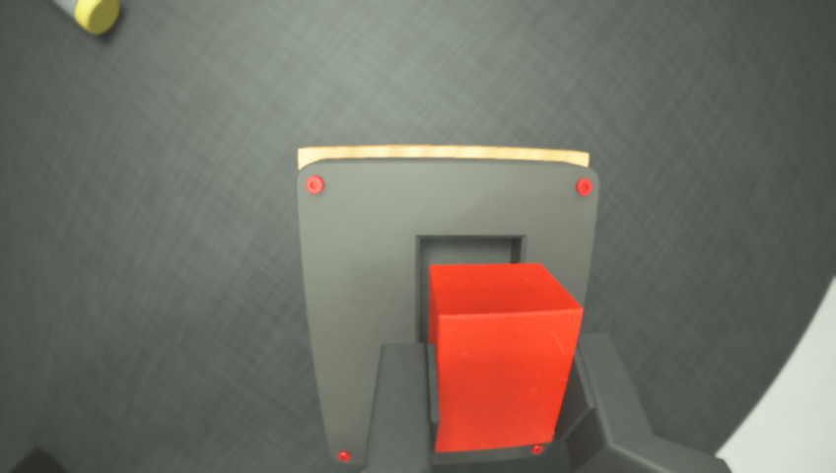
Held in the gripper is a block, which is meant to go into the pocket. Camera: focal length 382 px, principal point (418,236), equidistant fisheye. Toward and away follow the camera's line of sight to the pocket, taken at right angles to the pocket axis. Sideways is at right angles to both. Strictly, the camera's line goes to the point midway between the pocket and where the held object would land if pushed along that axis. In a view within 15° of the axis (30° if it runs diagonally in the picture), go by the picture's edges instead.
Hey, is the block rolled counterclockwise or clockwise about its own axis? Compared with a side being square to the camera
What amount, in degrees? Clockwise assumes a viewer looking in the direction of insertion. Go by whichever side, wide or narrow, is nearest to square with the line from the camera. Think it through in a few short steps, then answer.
Across its leading end, its midline runs from (428,328) to (531,325)
Square to the camera, that would run from (431,345) to (530,308)
So it's rolled about 22° clockwise
Answer: clockwise, 22°
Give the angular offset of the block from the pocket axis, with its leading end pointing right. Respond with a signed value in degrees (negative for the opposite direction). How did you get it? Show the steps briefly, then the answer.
Leading end at (481,327)
20 mm back along its center line: (500,378)
If it were straight, that would be at (499,378)
The difference has a component of 0.7 px right
At about 5.33 px/mm, that's 0.7 / 5.33 = 0.1 mm
Its rear end leans asin(0.1 / 20) = 0° that way
Answer: 0
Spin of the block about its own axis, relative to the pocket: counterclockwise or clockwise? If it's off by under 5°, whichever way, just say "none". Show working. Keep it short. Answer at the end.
Across its leading end, its midline runs from (428,328) to (531,325)
Matched to the pocket, that would run from (428,328) to (531,325)
So it's rolled about 0°
Answer: none
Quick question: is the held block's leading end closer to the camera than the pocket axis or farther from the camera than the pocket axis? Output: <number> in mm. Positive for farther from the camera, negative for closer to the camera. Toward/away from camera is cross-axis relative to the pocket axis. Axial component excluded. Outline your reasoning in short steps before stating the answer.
Leading end at (481,327), pocket at (469,299)
Gap along the axis ≈ 15.2 mm
Pushed straight in, it lands at (471,299)
Its miss has a component of 0.6 px farther from the camera
Scale that way ≈ 3.3 px/mm
Offset = 0.6 / 3.3 = 0.2 mm
Answer: 0.2
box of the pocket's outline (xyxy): [419, 239, 523, 353]
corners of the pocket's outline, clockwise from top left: (419,239), (523,239), (511,350), (419,353)
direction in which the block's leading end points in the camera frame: [-0.03, -0.27, 0.96]
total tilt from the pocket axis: 0°
